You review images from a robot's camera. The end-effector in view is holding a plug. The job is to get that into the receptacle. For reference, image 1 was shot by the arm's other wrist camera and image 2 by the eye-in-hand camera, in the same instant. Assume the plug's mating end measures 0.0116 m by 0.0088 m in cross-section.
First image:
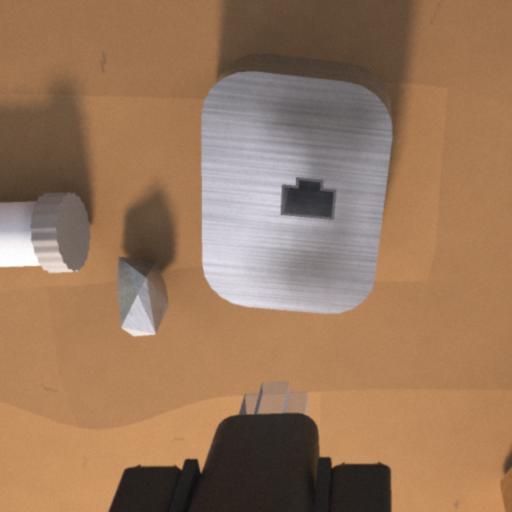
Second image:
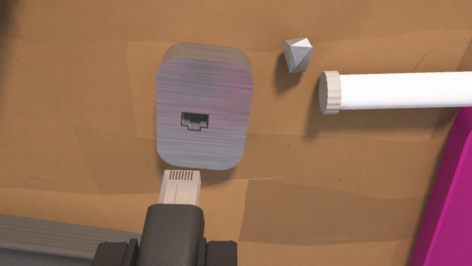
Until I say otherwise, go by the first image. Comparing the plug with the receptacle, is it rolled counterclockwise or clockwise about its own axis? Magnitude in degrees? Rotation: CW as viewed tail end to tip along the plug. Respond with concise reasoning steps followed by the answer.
Across its tip, its midline runs from (246, 408) to (308, 406)
Matched to the receptacle, that would run from (246, 405) to (308, 409)
So it's rolled about 7° counterclockwise
Answer: counterclockwise, 7 degrees

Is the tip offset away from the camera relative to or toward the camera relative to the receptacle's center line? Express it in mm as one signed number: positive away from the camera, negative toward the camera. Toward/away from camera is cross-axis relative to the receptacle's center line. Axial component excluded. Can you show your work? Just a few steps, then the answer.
The first image: tip at (277, 407), receptacle at (308, 202)
The second image: tip at (183, 175), receptacle at (194, 120)
Let g be the gap along the axis, d the offset away from the first image's camera, and s the offset to the right in the first image
s ≈ 1.5 mm
In the first image it looks 38.9 mm out along the axis: 0.42 g + 0.91 d - 0.01 s = 38.9
In the second image it looks 19.2 mm out along the axis: 0.57 g - 0.82 d - 0.02 s = 19.2
Solving: g = 57.2 mm, d = 16.3 mm
Answer: 16.3

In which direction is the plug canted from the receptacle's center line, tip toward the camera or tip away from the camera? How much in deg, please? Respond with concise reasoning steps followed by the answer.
If it were straight, the plug would be seen about 41° from end-on
It's seen about 29° from end-on
Its tail end leans 41 - 29 = 12° toward the camera, so its tip points away from the camera
Answer: away, 12 degrees
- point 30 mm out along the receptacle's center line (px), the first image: (296, 261)
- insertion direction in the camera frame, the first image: [-0.02, -0.48, 0.88]
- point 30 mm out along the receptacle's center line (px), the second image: (188, 160)
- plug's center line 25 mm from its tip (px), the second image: (172, 245)
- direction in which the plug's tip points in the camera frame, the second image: [0.03, -0.75, 0.66]
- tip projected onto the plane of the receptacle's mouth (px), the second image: (197, 90)
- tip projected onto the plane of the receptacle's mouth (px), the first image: (303, 260)

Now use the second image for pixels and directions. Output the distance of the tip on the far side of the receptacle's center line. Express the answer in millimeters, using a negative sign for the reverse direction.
-16.4
